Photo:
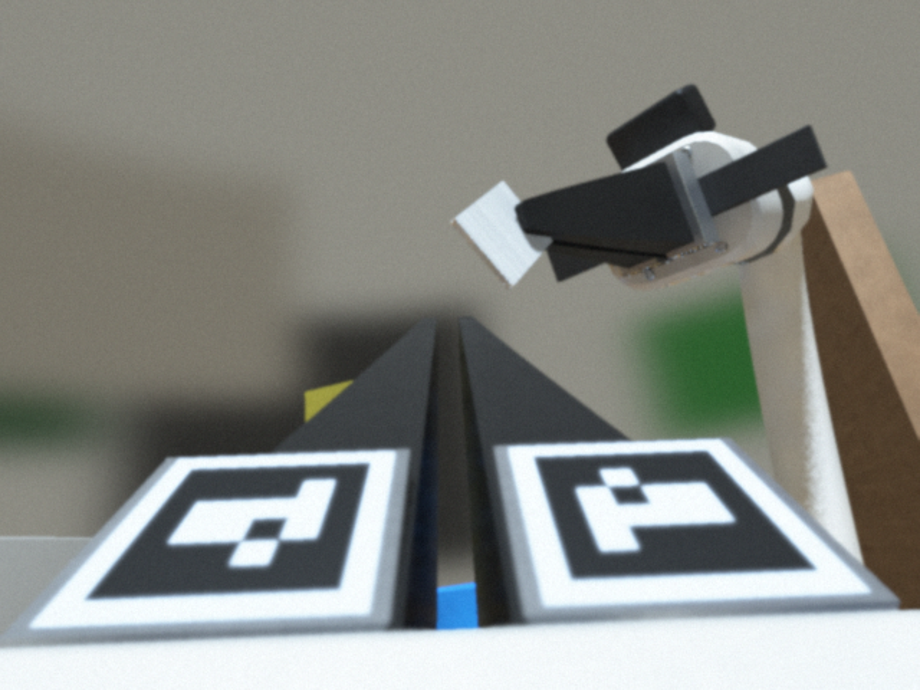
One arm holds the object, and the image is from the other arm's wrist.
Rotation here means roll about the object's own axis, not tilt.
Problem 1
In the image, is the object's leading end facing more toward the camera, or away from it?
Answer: Toward

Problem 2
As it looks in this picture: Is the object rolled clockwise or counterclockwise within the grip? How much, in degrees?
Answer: Counterclockwise, 9 deg

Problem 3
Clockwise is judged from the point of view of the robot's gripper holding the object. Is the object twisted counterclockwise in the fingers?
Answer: No

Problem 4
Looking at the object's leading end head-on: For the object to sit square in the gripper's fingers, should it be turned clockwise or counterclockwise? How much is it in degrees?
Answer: Clockwise, 9 deg
